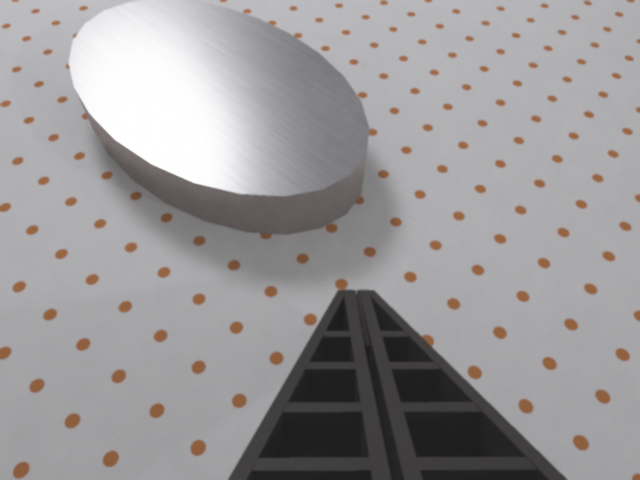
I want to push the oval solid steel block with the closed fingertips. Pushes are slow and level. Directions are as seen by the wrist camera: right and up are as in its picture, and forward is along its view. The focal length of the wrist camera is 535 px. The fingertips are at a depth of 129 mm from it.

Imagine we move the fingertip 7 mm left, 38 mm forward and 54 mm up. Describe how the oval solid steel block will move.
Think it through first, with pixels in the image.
The push goes from (355, 321) to (325, 130).
In the image, it goes mostly up.
The center of mass is at (215, 103). Projected to the push's height, it's at (214, 99).
The push's line passes right of the center of mass.
Pushing up, right of the center of mass, turns it counterclockwise.
Answer: It slides, and turns counterclockwise by about 20° (seen from above).
